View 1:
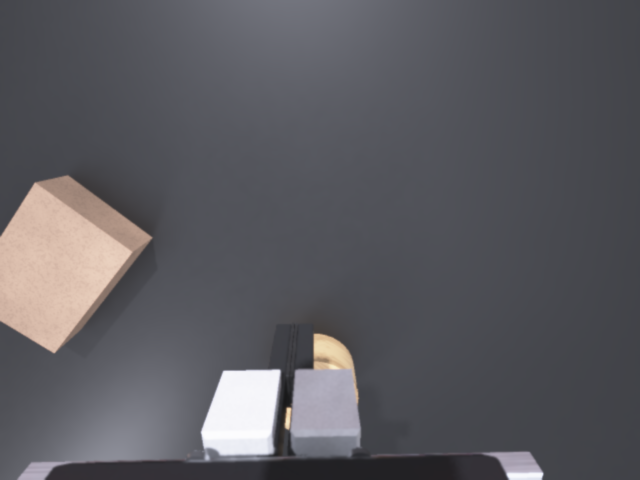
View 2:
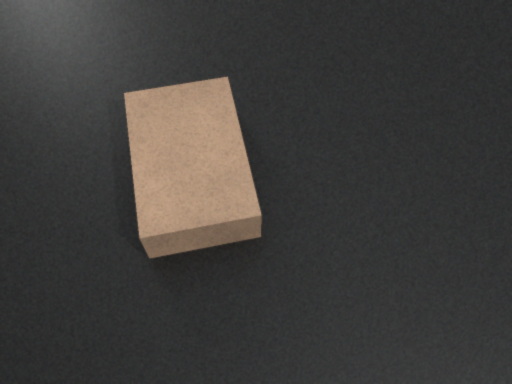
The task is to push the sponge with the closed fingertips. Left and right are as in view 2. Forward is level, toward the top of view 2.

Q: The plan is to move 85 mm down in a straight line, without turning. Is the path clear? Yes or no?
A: Yes
